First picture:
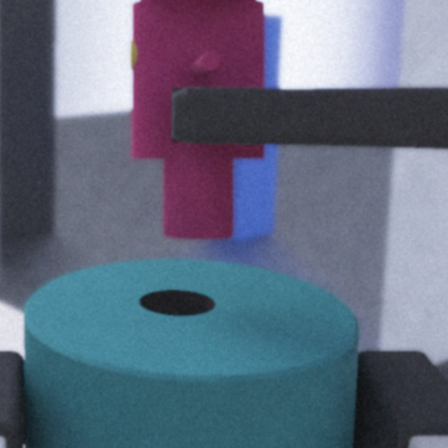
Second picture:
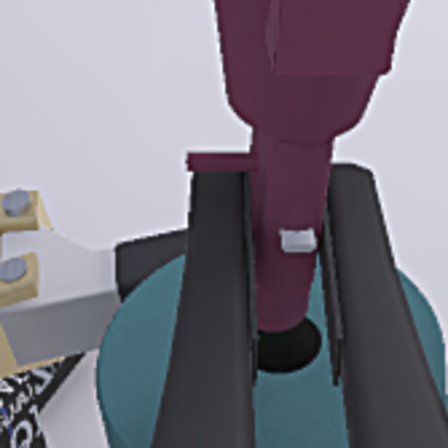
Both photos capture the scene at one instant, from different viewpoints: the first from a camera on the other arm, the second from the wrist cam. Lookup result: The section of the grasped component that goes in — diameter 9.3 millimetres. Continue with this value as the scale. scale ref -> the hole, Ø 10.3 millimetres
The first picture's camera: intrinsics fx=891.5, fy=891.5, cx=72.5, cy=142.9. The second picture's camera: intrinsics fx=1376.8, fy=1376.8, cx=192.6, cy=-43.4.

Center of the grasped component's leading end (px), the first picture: x=198, y=236
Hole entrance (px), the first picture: x=177, y=302
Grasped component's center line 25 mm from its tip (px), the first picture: x=198, y=48
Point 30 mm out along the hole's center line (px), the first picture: x=181, y=80
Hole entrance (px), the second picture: x=281, y=342
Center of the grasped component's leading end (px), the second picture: x=269, y=304
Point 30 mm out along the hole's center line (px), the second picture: x=256, y=158
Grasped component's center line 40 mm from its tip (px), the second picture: x=304, y=28
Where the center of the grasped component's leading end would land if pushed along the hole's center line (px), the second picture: x=277, y=358
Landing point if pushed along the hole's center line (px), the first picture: x=196, y=304

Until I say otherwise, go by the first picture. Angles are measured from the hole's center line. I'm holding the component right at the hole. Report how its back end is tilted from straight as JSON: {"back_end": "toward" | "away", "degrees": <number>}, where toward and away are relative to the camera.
{"back_end": "away", "degrees": 11}

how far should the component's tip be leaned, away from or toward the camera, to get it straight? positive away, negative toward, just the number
+11°

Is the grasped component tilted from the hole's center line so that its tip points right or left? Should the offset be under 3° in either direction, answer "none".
none

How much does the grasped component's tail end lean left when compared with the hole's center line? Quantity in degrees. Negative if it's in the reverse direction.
1

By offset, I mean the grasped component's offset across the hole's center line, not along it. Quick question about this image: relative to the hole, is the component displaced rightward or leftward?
It's displaced rightward.

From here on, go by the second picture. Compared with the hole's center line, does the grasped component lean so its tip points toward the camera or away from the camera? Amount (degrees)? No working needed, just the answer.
0°
